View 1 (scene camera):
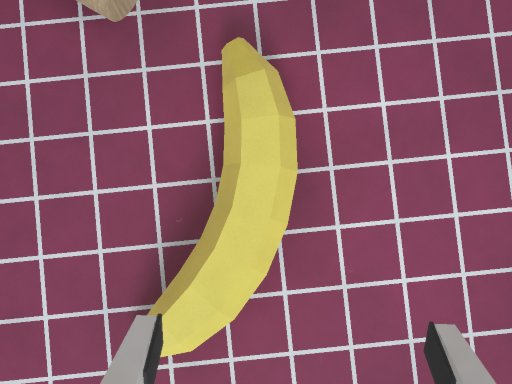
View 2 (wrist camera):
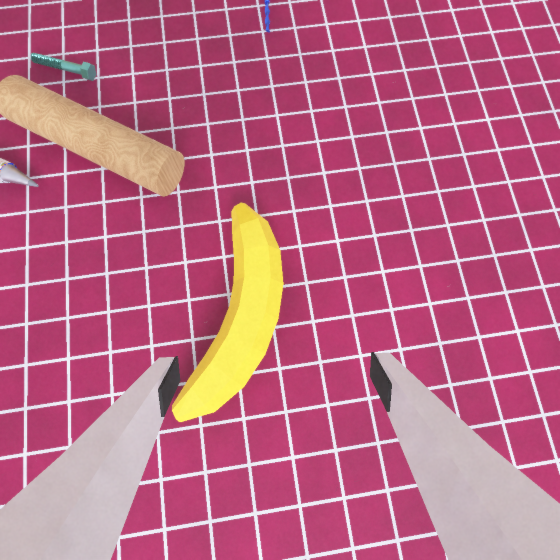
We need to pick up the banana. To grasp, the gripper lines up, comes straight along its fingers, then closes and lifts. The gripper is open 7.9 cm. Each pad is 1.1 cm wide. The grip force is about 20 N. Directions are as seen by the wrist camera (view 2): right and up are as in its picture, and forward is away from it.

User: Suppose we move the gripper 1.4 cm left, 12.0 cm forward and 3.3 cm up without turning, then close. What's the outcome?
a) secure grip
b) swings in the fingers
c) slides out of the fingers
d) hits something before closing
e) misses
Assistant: a

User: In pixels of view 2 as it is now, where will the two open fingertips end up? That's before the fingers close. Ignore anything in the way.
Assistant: (204, 284) and (311, 282)

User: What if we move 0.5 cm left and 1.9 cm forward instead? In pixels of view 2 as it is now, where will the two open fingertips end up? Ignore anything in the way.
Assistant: (179, 358) and (349, 355)

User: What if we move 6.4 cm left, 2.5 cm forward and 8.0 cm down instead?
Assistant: (60, 521) and (225, 517)

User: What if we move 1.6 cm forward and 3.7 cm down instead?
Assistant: (188, 441) and (361, 437)

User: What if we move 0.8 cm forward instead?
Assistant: (184, 364) and (366, 360)
